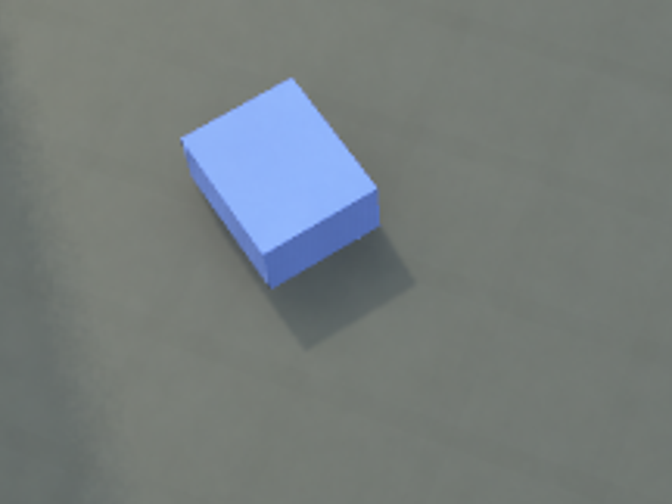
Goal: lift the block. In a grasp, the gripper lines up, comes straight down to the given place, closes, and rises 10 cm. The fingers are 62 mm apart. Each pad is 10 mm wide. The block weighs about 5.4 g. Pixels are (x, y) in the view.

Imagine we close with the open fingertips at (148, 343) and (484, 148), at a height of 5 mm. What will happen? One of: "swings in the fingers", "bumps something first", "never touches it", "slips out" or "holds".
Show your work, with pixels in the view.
Way in: clear.
The fingers overlap it by 6 mm from their tips.
Width at the pads: 20 mm
Once gripped, the pads press on it head-on.
Weight: about 5.4 g
Center of mass: (281, 182), 11 mm horizontally from the middle of where it's gripped
The pads can hold that.
Answer: holds
